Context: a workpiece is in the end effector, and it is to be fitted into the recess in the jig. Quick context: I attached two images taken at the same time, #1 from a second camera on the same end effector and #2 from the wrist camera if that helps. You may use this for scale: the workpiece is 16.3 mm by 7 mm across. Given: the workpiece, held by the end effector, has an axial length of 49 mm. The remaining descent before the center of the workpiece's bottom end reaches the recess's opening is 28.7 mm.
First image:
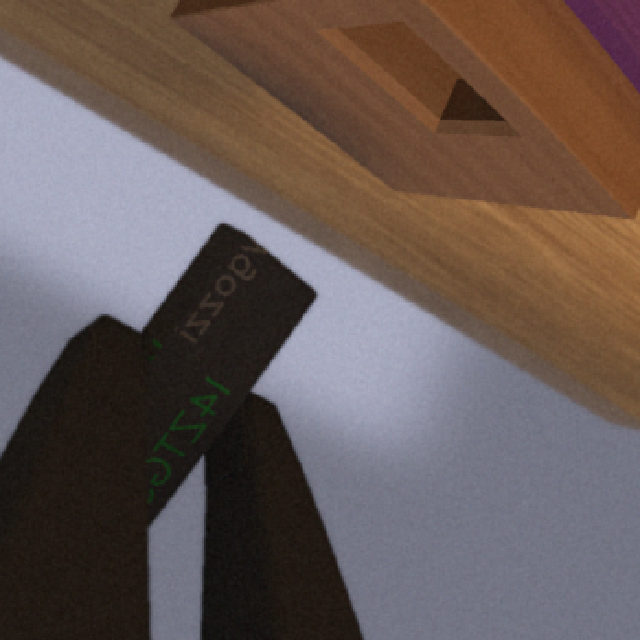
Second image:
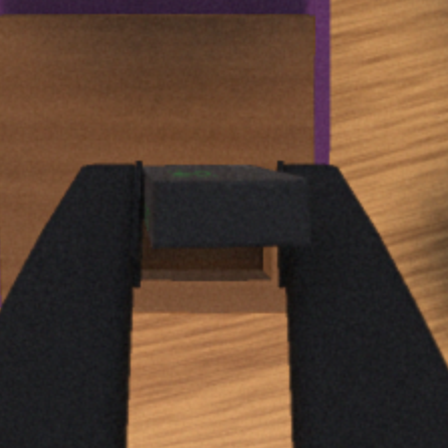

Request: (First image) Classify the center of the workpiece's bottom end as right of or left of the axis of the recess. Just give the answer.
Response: left
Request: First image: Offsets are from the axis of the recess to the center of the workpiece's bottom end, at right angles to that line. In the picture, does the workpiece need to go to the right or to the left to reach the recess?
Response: It needs to go to the right.
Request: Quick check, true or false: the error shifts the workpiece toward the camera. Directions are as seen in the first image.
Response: False
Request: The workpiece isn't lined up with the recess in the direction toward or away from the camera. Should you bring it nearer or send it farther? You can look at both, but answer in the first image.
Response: Nearer
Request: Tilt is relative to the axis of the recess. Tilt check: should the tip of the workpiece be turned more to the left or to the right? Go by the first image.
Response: left
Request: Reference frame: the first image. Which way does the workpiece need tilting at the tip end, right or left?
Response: Left
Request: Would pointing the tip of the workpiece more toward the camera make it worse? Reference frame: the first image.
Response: Yes
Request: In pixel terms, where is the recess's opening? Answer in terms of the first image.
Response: (420,83)
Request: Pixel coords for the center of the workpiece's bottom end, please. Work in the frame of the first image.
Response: (271,256)
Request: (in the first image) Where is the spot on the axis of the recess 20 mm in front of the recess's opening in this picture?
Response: (361,212)
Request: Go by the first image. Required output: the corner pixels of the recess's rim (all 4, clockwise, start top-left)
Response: (330,36), (402,29), (508,130), (435,128)
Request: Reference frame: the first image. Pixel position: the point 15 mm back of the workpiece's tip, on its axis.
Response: (209,343)
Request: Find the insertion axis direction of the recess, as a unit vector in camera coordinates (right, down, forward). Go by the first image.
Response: [0.46, -0.87, 0.17]
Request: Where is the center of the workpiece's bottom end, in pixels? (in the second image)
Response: (195,187)
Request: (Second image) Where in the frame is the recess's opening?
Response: (197,234)
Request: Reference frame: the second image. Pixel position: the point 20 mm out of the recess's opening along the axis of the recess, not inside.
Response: (196,262)
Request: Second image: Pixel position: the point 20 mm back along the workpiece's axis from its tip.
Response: (207,196)
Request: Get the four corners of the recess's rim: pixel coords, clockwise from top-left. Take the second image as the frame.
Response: (131,194), (264,194), (263,272), (132,272)
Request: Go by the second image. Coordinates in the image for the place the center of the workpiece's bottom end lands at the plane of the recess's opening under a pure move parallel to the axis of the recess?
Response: (197,158)
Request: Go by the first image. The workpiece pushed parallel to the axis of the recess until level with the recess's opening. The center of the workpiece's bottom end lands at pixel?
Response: (356,85)
